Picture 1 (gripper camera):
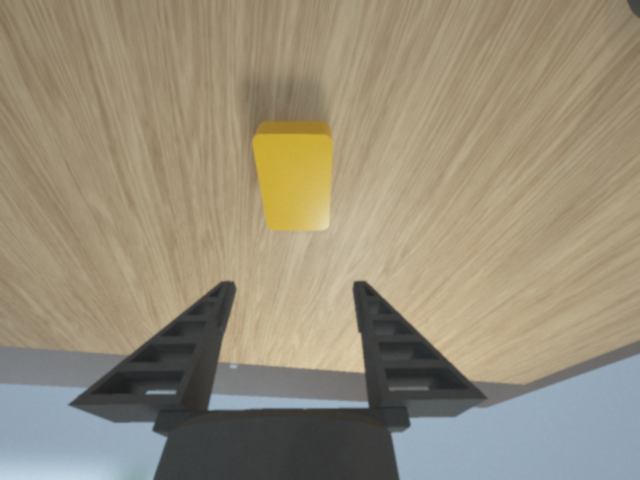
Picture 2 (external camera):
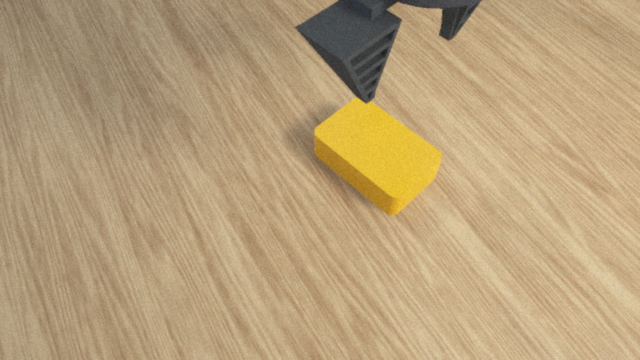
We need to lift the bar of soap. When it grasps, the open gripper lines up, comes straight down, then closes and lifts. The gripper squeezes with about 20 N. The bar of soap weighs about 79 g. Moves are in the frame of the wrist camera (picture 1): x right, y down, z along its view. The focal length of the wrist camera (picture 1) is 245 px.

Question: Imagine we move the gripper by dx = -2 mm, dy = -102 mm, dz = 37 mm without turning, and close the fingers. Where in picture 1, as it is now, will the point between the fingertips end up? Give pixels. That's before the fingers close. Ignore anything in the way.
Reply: (297, 127)

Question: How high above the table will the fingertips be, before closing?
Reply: 4 mm

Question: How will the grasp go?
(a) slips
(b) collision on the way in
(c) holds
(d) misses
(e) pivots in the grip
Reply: c

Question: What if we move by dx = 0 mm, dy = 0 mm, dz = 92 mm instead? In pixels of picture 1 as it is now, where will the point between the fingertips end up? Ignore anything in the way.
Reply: (305, 266)

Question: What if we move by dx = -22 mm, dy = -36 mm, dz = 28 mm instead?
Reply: (265, 221)
